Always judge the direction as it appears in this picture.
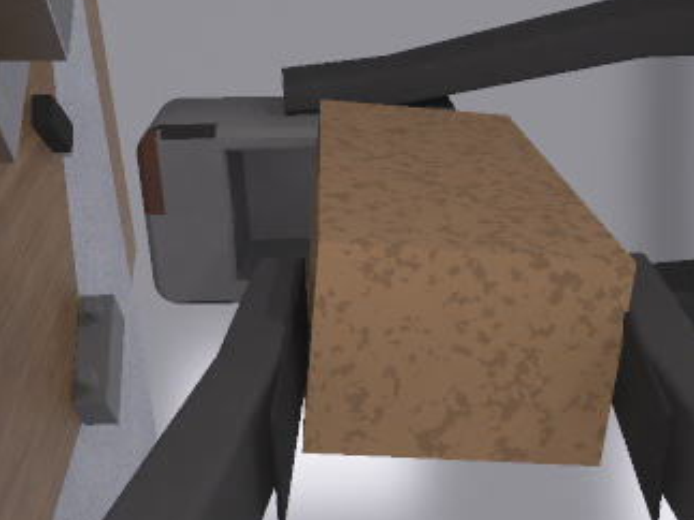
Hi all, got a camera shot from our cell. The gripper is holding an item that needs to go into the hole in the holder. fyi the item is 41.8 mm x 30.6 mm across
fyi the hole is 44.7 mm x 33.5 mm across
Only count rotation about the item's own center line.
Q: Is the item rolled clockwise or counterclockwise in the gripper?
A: Clockwise
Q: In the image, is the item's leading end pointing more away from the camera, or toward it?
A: Away
